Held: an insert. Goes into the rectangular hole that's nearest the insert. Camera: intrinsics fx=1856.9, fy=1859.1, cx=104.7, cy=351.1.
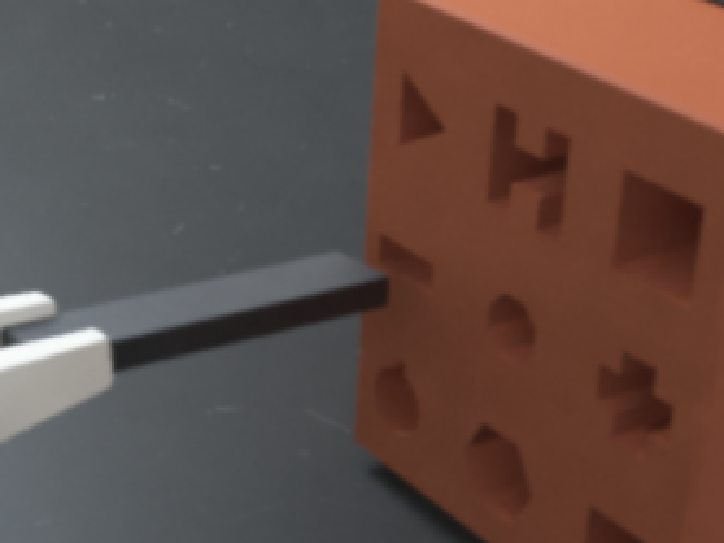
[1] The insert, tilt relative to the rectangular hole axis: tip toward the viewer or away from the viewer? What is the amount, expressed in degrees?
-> 1 degree away
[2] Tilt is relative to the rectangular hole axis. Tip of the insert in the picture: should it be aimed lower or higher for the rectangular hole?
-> higher
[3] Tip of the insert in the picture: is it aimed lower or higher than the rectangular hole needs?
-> lower
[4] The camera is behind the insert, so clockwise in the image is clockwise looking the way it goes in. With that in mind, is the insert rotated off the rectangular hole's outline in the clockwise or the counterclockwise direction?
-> It's rotated off in the counterclockwise direction.
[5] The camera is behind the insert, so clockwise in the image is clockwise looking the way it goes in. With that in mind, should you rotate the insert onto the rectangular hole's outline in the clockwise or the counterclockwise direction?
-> Rotate it in the clockwise direction.
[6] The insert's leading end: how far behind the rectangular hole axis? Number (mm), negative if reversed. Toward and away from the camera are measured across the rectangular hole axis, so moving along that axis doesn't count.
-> 1.0
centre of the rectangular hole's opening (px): x=405, y=264
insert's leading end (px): x=366, y=277
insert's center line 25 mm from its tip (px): x=271, y=299
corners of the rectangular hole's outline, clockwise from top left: x=380, y=232, x=433, y=265, x=431, y=296, x=378, y=263
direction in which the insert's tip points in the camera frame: [0.88, -0.21, 0.44]
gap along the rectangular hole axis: 10.3 mm
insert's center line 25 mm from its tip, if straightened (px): x=271, y=304
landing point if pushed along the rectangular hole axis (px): x=403, y=266
